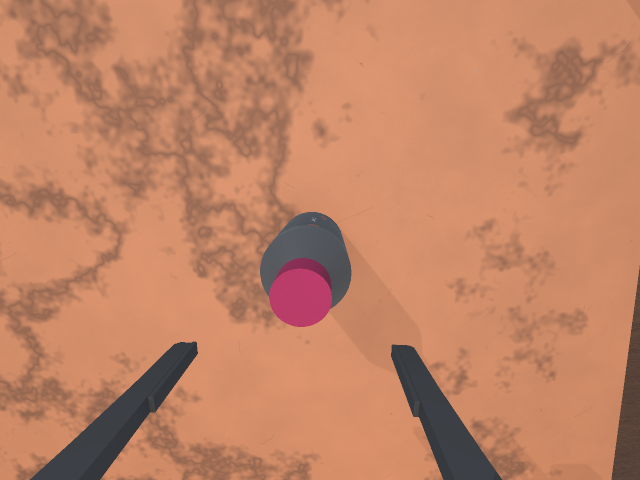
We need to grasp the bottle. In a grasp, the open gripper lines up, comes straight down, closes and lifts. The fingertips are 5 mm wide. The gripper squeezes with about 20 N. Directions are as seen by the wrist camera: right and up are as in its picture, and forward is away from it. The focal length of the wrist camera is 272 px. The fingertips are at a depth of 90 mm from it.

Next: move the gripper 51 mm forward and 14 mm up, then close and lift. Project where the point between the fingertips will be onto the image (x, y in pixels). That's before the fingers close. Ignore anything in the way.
(303, 282)

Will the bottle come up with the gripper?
Yes

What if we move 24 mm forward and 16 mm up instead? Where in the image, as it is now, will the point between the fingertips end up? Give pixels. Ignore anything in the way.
(299, 288)

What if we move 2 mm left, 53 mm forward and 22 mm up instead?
(299, 266)
